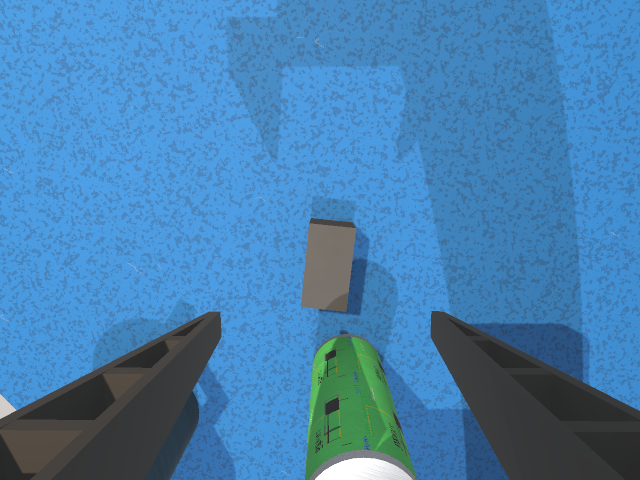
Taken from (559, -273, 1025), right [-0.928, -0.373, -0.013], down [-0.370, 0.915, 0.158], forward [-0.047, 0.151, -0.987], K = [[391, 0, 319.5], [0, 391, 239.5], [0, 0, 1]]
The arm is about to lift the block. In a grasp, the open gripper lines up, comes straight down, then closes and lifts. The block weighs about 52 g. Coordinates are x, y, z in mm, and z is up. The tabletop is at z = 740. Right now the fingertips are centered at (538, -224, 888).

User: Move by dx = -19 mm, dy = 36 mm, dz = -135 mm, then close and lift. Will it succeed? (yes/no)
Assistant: no
